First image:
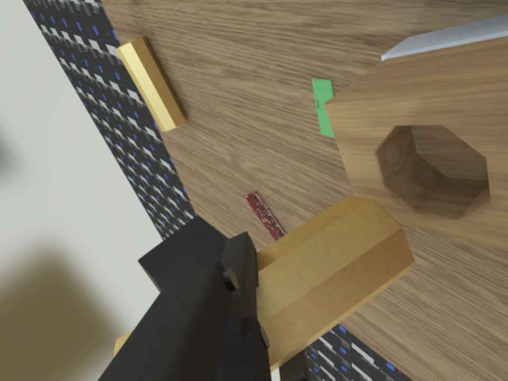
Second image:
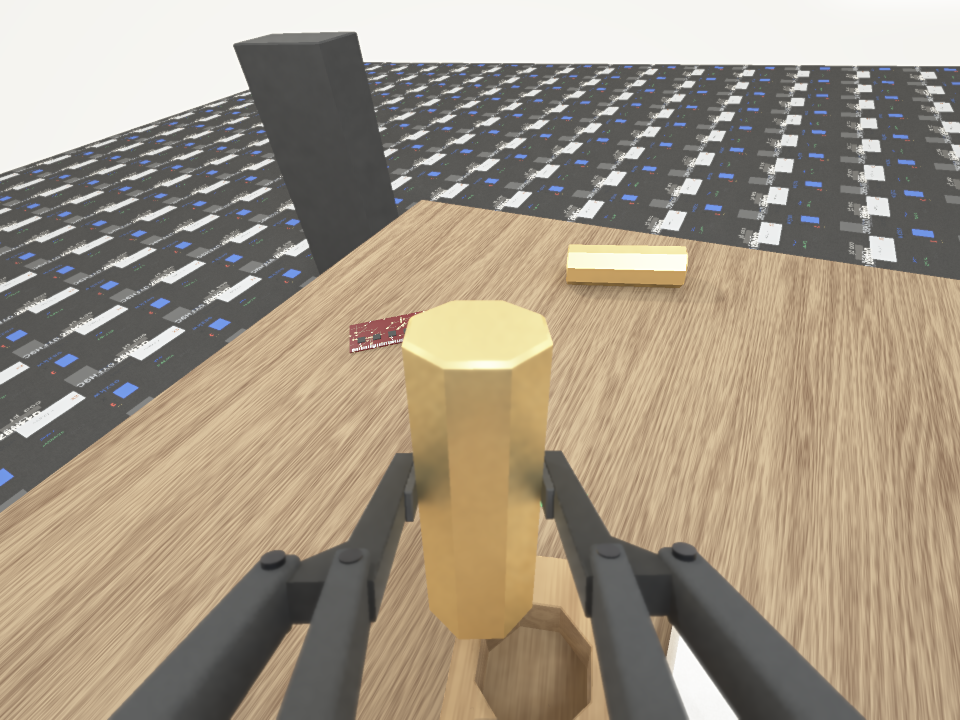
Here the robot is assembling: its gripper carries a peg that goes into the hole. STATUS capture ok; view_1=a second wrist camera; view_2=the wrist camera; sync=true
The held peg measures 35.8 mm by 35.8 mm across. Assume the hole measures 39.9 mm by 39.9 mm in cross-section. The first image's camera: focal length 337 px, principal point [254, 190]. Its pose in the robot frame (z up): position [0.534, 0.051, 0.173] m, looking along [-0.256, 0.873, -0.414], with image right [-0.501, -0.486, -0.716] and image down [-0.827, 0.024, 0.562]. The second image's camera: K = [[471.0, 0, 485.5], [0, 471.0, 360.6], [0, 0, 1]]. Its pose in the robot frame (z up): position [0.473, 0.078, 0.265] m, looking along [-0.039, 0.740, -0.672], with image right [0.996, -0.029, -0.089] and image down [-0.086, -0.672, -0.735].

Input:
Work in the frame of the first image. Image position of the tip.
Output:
[377, 233]
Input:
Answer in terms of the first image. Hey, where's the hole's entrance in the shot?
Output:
[426, 174]
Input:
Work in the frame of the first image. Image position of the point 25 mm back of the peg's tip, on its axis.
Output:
[330, 265]
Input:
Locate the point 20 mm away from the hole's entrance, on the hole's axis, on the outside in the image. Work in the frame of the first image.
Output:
[397, 205]
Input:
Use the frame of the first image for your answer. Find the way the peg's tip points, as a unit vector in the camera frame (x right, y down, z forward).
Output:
[0.84, -0.48, 0.25]
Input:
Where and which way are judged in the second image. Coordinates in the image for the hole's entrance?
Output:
[533, 663]
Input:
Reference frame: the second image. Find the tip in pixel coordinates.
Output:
[480, 590]
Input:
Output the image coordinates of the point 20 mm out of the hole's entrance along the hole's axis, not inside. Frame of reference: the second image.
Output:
[532, 644]
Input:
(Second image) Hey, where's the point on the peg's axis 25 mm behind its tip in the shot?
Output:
[480, 545]
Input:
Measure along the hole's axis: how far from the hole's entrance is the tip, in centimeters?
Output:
1.7 cm
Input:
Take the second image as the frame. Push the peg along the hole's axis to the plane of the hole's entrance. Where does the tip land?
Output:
[484, 608]
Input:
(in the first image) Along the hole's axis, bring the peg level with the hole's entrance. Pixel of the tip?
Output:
[399, 209]
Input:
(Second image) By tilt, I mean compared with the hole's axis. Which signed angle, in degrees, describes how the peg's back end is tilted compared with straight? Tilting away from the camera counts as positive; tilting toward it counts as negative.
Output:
+11°
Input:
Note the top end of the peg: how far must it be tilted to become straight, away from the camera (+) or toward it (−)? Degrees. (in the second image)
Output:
-11°
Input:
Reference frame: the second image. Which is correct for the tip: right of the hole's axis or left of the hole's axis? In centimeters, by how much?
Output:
left, 1.4 cm
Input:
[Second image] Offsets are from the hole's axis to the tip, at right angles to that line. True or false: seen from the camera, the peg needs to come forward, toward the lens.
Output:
True
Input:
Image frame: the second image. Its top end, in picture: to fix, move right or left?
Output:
left
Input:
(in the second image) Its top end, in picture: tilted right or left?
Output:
right
